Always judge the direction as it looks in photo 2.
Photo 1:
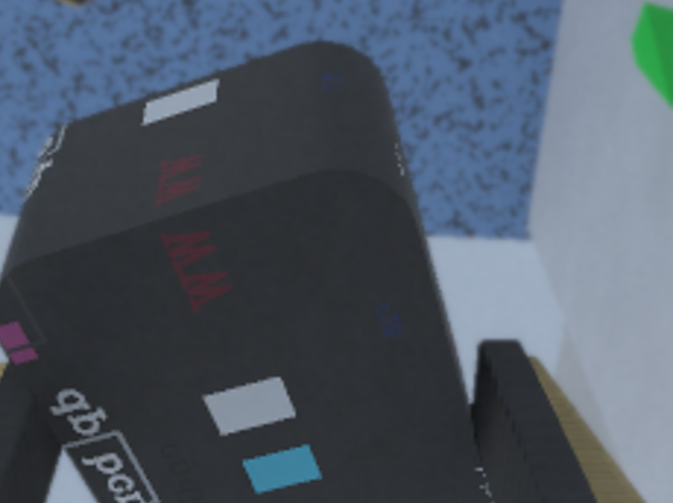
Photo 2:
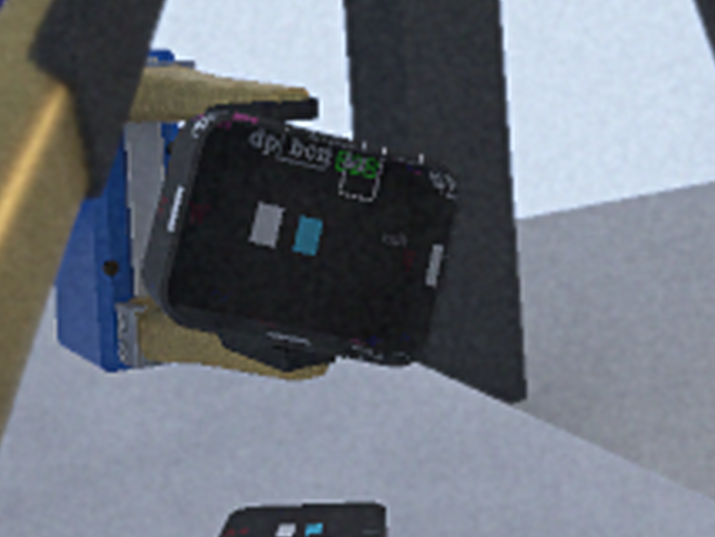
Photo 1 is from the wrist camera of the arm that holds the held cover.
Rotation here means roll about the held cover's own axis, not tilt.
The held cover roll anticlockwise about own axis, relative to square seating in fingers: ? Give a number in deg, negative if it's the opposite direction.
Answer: -18
